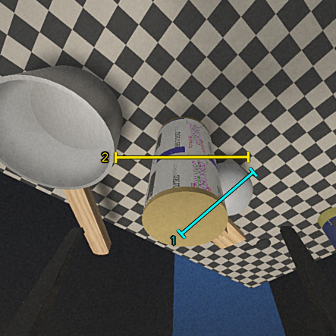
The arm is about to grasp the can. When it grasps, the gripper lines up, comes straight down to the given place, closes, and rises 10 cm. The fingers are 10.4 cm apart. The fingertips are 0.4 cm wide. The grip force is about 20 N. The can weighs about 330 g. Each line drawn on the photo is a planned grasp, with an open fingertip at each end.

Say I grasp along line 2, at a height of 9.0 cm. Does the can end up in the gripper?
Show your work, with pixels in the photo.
Open fingertips: [115, 157] and [248, 157]
Way in: clear.
Between the pads: nothing. They close 0.4 cm to the side of it.
Answer: No
